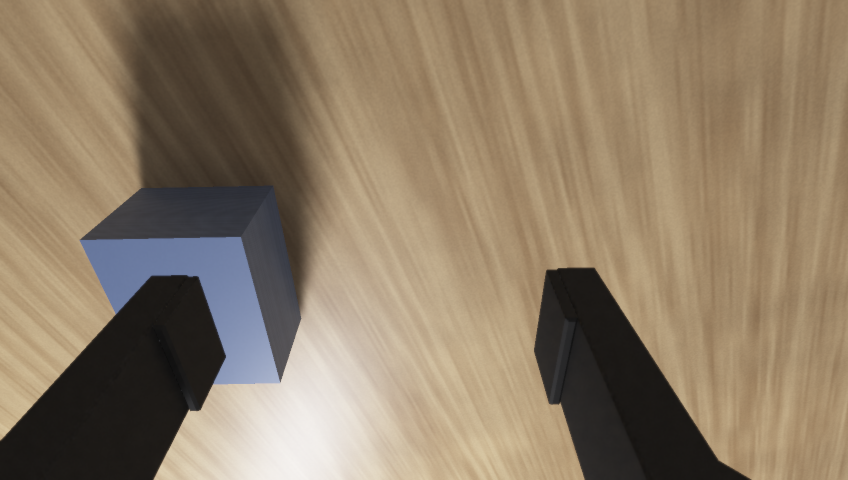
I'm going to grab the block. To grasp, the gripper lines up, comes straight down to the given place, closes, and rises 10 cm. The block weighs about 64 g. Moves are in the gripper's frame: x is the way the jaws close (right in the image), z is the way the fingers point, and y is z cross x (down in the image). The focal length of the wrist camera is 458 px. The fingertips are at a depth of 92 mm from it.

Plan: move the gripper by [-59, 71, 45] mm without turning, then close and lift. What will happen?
The fingers miss it, and close on air.

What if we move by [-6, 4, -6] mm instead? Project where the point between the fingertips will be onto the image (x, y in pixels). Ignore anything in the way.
[344, 354]

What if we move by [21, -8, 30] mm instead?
[470, 207]
